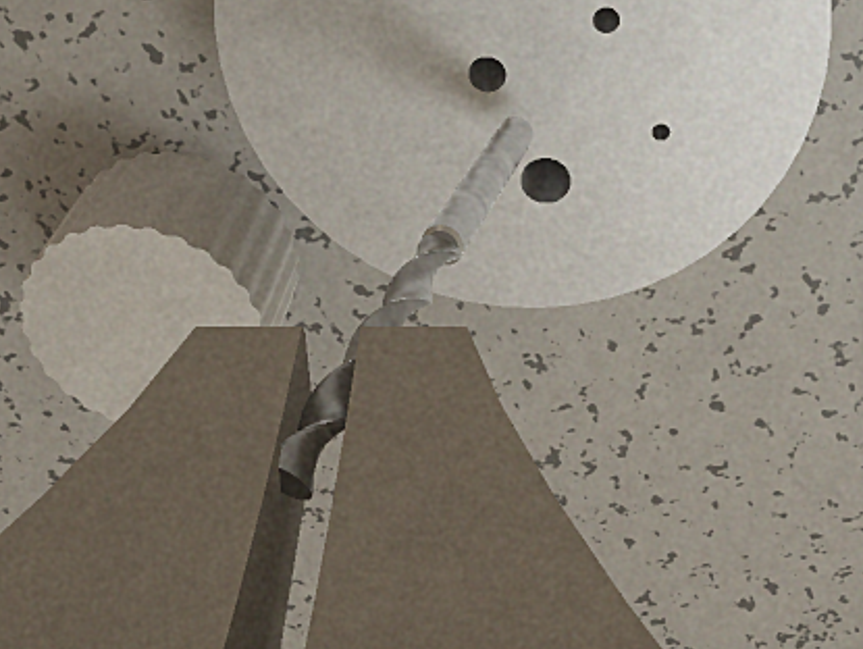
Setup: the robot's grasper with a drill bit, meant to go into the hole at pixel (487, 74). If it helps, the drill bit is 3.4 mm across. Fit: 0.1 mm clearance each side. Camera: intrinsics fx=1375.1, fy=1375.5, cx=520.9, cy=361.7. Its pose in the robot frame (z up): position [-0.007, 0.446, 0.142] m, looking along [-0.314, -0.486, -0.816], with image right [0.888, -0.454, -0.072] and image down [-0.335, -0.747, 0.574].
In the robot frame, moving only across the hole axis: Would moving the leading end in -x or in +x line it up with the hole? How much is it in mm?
1.0 mm -x
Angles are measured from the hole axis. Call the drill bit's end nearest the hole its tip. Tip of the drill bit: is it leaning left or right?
Right.
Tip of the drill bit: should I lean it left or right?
Left.
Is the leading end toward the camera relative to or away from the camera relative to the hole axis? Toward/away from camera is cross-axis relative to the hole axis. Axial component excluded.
away
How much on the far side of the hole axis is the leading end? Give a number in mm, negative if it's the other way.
3.3
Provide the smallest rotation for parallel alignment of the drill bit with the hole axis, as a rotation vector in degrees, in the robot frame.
[10, 4, 0]
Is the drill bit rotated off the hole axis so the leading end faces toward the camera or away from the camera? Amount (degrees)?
5 degrees away
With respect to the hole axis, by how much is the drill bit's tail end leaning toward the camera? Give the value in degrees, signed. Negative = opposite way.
5
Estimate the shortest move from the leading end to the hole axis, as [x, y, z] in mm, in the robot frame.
[-1.0, 4.9, 0.0]
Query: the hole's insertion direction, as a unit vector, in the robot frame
[0.00, 0.00, -1.00]
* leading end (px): (516, 133)
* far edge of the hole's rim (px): (484, 91)
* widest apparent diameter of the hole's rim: 38 px
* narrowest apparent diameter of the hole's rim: 35 px
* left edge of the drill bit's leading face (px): (499, 128)
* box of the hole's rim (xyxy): [468, 56, 506, 92]
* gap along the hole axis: 4.1 mm
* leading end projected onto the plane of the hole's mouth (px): (519, 114)
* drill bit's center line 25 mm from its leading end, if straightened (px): (493, 271)
